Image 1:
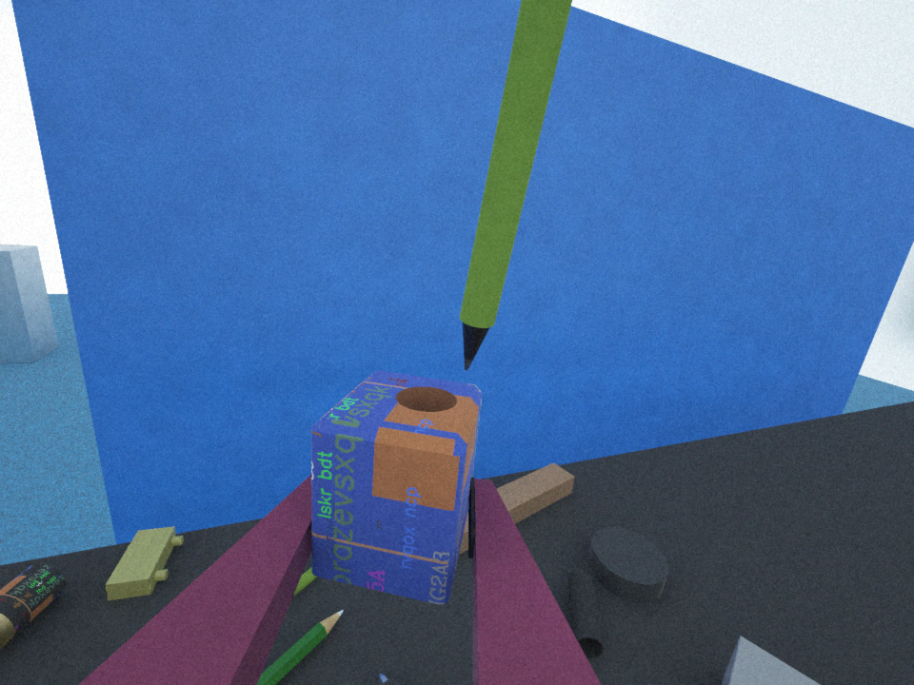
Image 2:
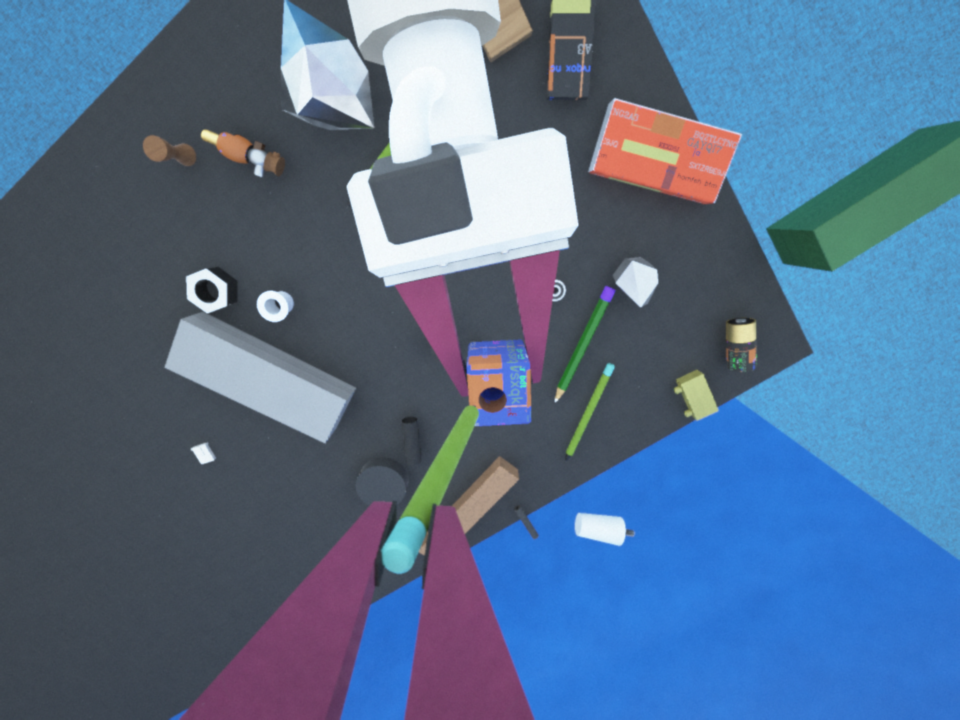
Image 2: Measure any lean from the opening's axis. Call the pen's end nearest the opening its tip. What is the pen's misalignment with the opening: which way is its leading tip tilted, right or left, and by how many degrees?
Right, 7 degrees

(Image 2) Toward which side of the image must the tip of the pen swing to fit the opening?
Left

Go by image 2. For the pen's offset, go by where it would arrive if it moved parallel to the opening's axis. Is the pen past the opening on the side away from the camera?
No

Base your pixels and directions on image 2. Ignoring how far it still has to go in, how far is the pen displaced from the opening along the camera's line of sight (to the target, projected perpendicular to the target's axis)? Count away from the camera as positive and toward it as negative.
-1.6 mm

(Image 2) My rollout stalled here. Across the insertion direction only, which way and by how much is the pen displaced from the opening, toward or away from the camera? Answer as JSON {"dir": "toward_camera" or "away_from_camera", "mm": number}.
{"dir": "toward_camera", "mm": 1.6}

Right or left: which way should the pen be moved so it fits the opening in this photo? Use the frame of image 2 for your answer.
right

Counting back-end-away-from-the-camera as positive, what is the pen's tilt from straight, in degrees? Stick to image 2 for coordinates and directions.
-11 degrees
